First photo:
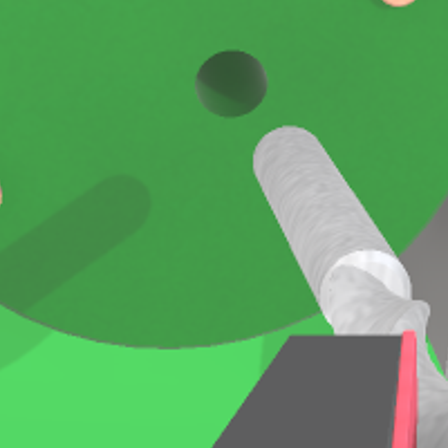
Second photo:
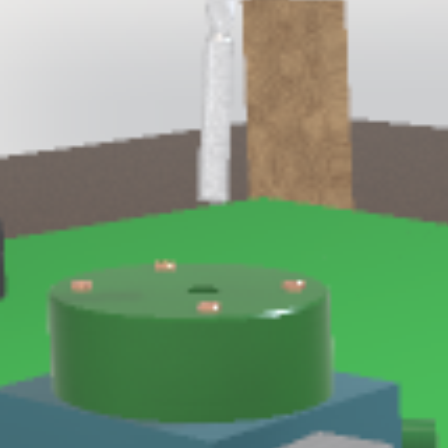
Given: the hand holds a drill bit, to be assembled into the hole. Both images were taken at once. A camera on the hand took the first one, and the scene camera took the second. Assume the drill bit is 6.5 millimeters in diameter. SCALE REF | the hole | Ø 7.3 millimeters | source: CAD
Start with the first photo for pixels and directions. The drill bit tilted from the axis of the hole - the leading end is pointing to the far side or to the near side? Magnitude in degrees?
10° to the far side
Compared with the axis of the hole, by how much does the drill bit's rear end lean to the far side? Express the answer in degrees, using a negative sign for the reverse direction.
-10
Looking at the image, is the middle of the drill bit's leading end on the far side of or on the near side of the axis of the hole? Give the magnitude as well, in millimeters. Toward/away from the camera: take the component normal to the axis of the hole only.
0.1 mm to the near side
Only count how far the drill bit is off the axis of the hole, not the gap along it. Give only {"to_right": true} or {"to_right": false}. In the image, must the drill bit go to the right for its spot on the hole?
{"to_right": false}
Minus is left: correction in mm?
-2.8 mm
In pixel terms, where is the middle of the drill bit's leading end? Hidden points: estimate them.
(287, 159)
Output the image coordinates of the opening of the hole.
(231, 84)
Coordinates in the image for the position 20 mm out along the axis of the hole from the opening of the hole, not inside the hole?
(257, 167)
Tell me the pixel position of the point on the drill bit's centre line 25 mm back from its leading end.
(335, 242)
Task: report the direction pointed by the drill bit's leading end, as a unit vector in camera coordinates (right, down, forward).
[-0.26, -0.32, 0.91]
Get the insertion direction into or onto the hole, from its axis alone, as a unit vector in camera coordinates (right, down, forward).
[-0.25, -0.47, 0.84]
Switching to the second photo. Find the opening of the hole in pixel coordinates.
(203, 290)
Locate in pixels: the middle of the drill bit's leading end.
(212, 202)
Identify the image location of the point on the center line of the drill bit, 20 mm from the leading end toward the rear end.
(216, 114)
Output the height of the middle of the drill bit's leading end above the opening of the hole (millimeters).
20.5
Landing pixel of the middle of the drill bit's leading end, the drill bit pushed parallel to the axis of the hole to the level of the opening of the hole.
(216, 290)
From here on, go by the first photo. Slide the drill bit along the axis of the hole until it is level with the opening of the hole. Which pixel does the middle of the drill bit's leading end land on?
(257, 75)
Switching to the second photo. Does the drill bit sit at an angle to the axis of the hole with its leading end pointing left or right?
Left
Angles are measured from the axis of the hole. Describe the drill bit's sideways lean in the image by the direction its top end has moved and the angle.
Right, 5°
